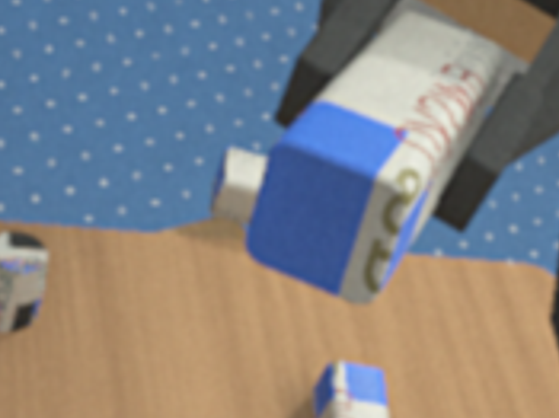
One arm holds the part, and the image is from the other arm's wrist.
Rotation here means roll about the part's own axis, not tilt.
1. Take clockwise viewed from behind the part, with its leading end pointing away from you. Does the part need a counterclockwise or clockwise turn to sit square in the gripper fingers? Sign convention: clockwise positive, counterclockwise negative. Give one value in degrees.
-10
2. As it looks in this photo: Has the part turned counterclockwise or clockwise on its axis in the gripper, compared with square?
counterclockwise
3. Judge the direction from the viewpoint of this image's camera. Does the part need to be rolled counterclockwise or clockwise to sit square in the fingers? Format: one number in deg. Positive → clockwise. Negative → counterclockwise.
10
